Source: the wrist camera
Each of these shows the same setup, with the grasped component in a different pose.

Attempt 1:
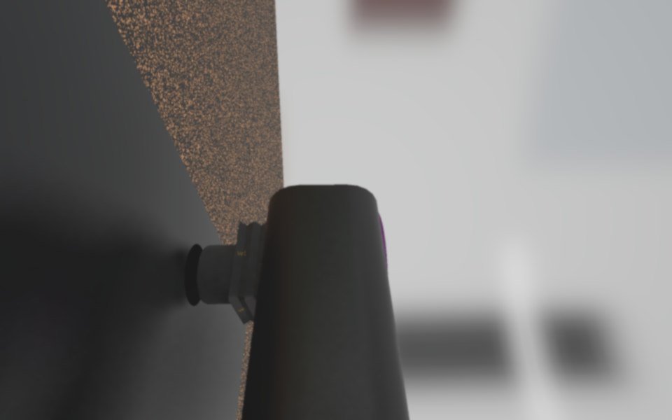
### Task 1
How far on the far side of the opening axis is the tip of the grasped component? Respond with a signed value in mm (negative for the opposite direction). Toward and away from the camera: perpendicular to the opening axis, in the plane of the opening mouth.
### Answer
0.0
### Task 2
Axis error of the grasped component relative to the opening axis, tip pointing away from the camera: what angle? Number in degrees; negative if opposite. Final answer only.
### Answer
0
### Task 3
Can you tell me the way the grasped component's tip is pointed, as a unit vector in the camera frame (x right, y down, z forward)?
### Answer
[-1.00, 0.01, -0.03]

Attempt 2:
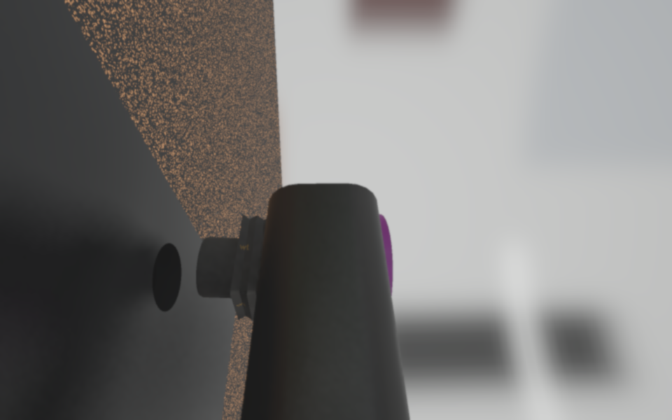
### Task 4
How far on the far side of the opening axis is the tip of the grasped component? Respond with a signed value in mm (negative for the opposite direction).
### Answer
4.5
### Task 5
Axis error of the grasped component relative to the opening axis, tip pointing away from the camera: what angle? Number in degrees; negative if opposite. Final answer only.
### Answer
-5
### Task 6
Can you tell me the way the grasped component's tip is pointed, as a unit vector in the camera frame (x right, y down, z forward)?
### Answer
[-0.99, -0.06, -0.11]

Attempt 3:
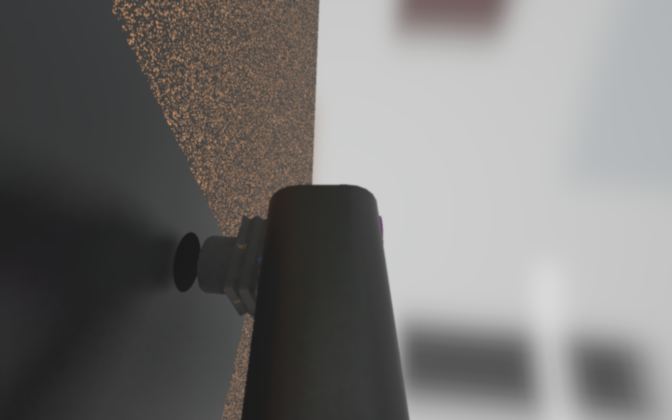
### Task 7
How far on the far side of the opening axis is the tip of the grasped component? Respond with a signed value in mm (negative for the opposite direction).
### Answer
0.0
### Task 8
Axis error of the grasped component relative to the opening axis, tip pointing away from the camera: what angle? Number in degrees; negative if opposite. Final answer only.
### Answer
0
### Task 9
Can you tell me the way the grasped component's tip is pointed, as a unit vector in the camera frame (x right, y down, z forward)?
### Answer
[-1.00, -0.07, 0.04]

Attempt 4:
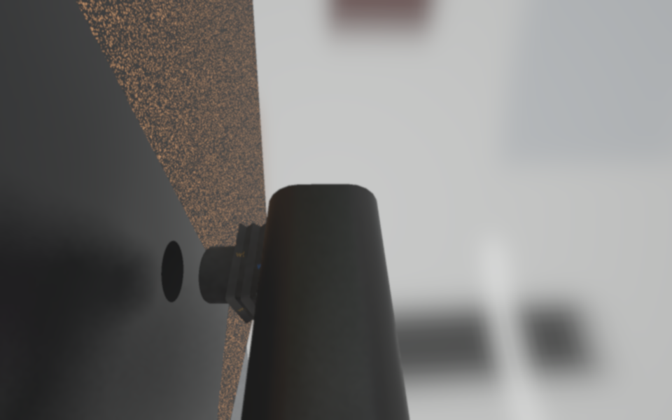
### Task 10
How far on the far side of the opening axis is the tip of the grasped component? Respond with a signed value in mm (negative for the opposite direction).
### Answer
1.6
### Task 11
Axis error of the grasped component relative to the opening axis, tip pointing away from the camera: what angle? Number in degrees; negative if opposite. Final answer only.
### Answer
8
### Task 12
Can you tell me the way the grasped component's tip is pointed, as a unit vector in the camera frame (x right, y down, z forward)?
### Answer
[-1.00, 0.02, 0.06]

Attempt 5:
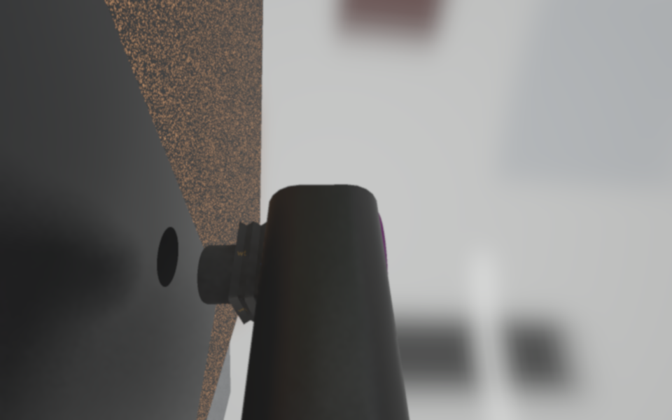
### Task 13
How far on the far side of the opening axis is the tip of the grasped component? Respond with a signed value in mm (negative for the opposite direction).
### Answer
-2.2
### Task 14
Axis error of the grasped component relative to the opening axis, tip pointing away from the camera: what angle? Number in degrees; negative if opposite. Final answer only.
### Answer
4
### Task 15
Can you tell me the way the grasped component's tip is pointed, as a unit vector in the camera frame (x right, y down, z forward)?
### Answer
[-1.00, 0.01, -0.03]

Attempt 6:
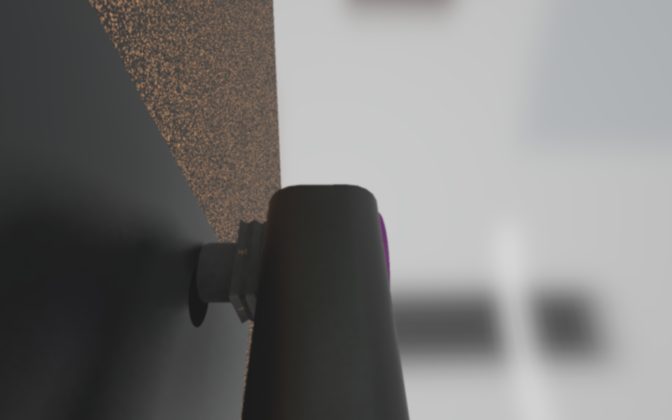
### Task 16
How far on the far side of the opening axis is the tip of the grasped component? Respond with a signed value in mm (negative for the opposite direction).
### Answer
2.0
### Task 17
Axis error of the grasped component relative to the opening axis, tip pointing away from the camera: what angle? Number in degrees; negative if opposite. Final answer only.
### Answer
-1
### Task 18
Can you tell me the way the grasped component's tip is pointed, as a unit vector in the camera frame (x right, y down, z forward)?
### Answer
[-1.00, -0.01, -0.06]

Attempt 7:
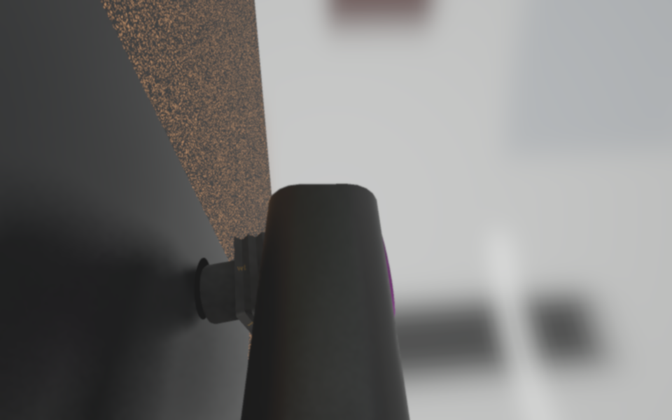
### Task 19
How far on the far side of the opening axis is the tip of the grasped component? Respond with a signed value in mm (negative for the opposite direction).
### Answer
-0.8
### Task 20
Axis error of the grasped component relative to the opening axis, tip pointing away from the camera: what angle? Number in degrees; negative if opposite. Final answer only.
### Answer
2
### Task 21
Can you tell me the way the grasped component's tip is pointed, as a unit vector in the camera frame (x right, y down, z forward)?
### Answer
[-0.98, 0.17, -0.06]

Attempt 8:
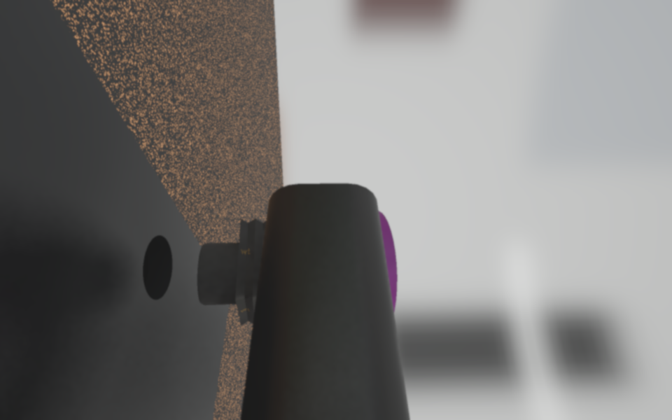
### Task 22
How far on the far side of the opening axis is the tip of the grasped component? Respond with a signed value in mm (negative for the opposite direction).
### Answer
-0.8
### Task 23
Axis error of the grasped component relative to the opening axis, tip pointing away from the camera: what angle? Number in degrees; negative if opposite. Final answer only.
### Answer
-9
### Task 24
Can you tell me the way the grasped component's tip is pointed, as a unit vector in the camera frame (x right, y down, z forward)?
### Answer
[-0.98, -0.01, -0.17]
